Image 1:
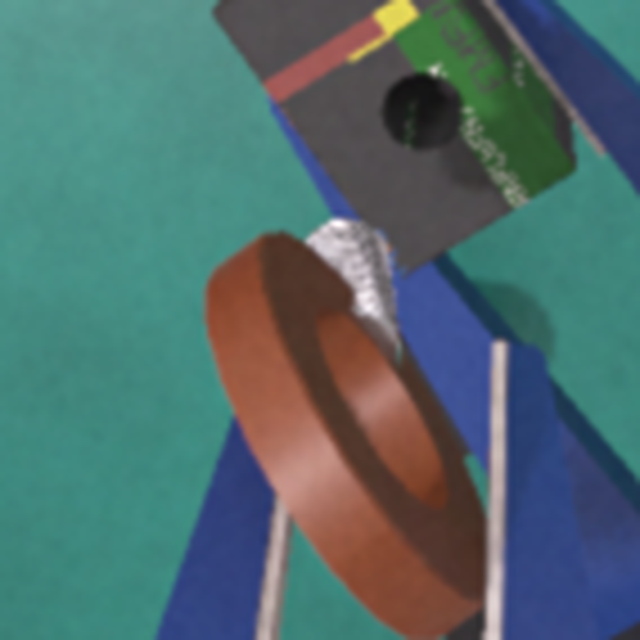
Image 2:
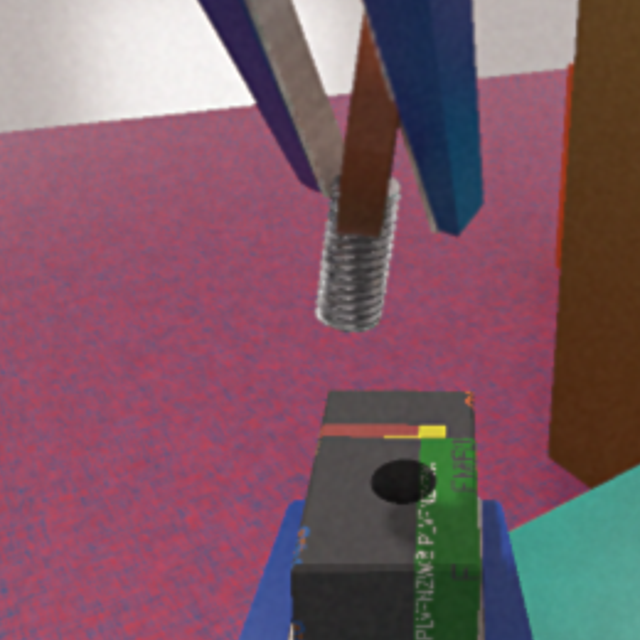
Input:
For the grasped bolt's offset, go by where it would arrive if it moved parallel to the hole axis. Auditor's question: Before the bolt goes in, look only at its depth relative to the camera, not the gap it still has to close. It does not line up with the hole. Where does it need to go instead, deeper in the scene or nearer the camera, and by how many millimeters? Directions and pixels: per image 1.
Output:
Nearer the camera, 4.5 mm

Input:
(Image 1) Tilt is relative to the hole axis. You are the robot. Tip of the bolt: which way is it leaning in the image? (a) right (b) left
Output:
b

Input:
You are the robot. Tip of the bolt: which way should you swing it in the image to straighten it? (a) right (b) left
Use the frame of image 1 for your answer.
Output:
a

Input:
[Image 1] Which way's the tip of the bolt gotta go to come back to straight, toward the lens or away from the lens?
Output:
Toward

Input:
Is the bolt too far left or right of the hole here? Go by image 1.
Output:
left
